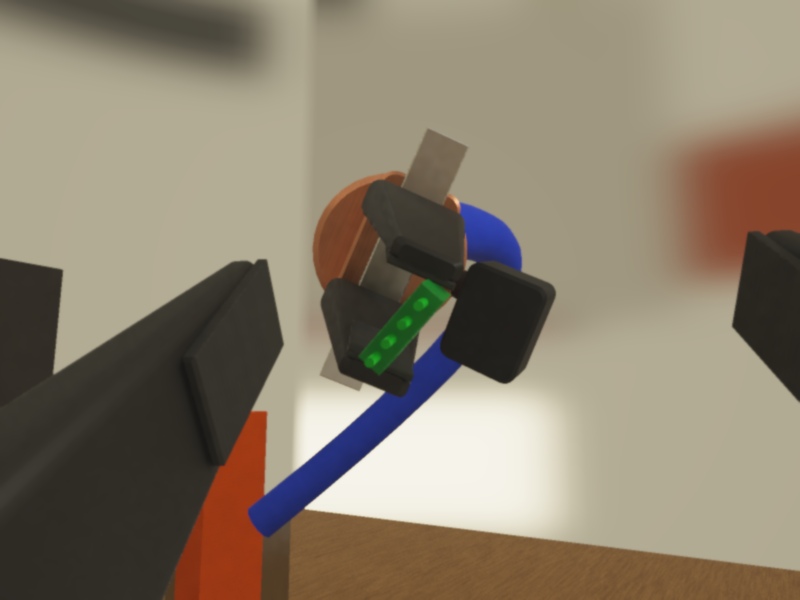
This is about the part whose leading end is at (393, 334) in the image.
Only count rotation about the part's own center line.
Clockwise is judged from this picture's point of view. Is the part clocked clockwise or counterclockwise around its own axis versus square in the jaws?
Clockwise
